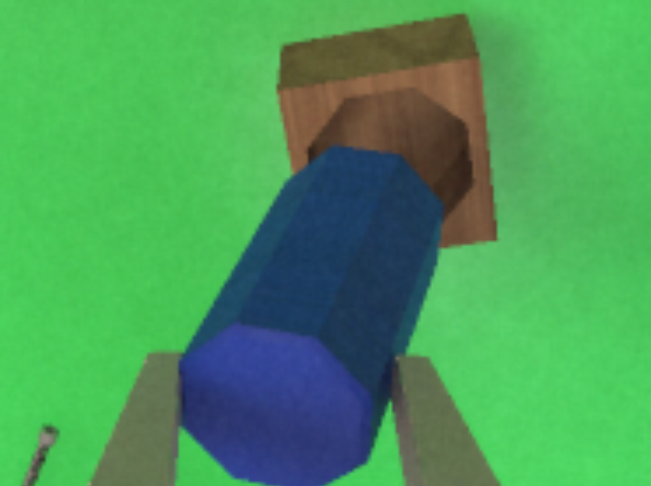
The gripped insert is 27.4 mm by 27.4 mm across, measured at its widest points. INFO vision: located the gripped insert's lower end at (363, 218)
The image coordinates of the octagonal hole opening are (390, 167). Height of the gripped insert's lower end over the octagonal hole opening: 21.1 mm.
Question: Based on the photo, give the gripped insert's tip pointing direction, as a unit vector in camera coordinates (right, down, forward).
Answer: [0.29, -0.57, 0.77]
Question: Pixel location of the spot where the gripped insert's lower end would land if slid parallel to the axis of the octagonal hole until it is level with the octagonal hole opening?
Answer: (360, 169)
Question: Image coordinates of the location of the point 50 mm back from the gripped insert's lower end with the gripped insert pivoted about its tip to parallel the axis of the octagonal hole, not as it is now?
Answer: (371, 375)
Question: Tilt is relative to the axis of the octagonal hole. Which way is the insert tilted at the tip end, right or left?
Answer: Right
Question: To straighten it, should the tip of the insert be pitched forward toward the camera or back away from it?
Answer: The tip should be pitched back away from the camera.
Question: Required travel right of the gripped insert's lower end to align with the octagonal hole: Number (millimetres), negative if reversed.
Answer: 5.5
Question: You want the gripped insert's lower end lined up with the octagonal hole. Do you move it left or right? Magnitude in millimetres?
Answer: Right, 5.5 mm
